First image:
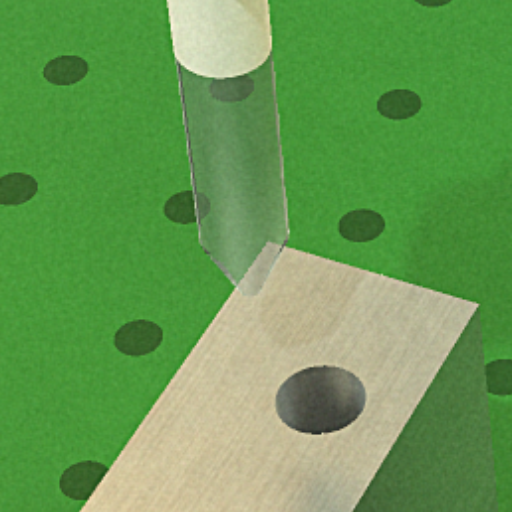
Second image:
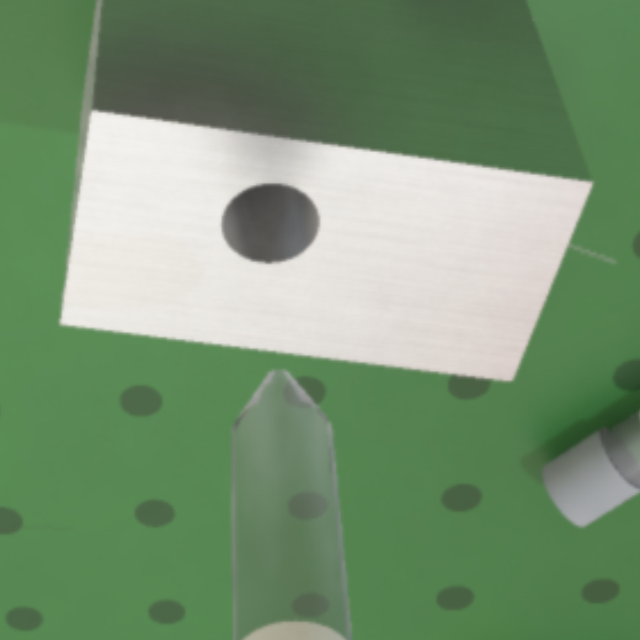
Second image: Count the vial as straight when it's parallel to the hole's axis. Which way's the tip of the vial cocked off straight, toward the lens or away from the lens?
Away

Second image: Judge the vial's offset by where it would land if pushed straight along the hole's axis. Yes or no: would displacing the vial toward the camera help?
Yes

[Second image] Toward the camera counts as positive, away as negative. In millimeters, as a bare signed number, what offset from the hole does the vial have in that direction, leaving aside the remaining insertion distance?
-6.4

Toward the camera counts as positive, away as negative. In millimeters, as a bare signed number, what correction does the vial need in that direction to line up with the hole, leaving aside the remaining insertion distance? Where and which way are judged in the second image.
6.4
